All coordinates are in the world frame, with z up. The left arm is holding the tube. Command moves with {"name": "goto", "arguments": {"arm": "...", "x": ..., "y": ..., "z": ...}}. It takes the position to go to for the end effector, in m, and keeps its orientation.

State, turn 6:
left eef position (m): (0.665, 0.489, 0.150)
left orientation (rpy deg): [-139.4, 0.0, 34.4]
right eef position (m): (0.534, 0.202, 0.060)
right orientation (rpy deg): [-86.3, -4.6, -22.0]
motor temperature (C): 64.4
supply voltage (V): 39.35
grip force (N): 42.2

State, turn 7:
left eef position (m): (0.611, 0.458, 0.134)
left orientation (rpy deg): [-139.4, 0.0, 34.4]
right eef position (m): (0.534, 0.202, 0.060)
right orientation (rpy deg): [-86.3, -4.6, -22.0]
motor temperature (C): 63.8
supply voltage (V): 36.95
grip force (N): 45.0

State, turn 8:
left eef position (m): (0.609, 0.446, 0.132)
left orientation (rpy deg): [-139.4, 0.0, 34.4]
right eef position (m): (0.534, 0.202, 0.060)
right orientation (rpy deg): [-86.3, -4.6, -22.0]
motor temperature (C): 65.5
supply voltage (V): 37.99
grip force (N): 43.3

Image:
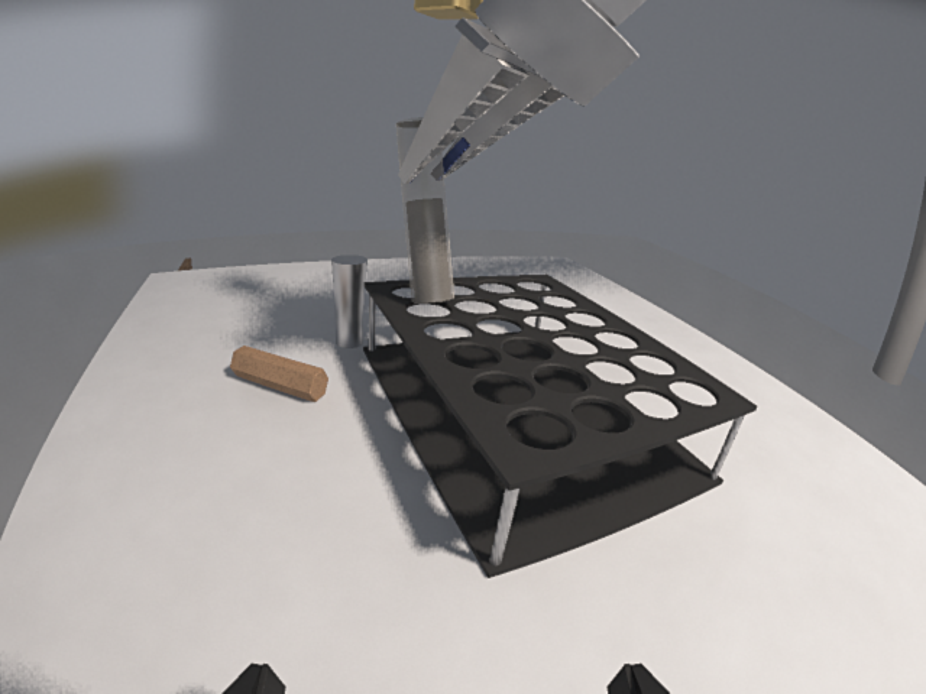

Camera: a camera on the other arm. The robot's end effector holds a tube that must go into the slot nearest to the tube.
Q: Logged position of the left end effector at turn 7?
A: (0.611, 0.458, 0.134)

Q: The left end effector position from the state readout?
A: (0.609, 0.446, 0.132)

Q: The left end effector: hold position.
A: {"name": "goto", "arguments": {"arm": "left", "x": 0.609, "y": 0.446, "z": 0.132}}

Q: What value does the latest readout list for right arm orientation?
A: [-86.3, -4.6, -22.0]
